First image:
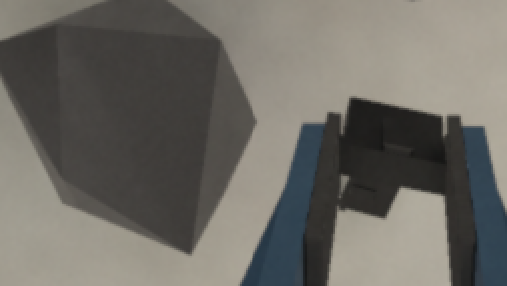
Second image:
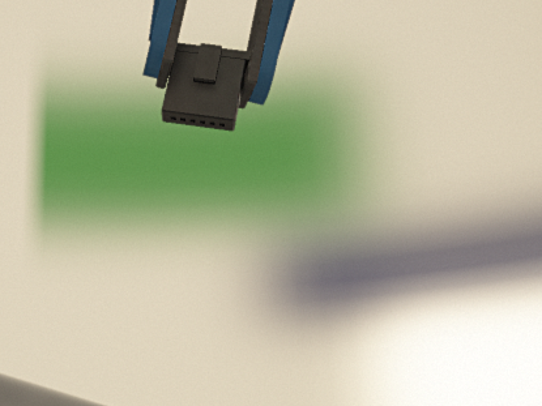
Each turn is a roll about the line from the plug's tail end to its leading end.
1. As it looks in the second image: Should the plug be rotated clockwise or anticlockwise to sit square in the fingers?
Clockwise
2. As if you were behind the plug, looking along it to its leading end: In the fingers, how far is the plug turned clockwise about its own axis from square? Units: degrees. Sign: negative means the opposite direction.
12
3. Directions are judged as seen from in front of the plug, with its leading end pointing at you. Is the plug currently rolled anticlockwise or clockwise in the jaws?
Anticlockwise
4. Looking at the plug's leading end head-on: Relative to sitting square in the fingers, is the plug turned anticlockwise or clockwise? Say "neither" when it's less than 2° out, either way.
Anticlockwise
